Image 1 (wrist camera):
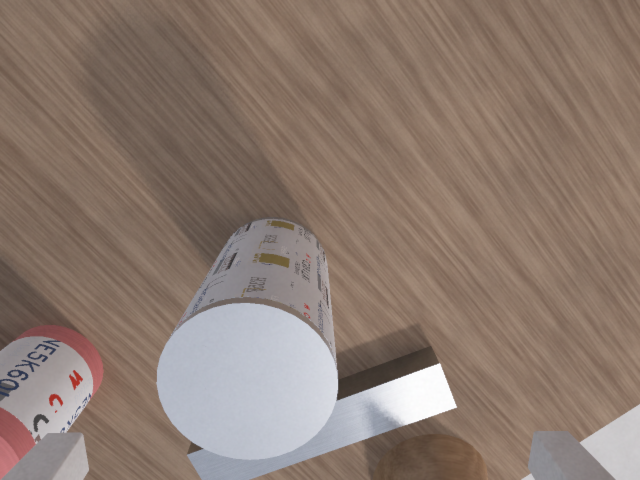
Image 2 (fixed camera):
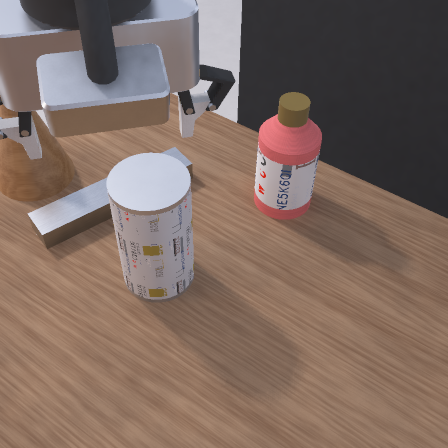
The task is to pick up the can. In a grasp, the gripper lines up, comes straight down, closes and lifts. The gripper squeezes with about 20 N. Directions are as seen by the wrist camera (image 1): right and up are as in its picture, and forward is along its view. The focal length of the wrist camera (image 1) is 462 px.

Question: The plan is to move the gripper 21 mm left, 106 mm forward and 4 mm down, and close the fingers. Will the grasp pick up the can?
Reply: Yes

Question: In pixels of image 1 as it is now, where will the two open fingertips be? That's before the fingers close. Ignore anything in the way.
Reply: [162, 348] and [372, 348]

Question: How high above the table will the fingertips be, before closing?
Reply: 89 mm
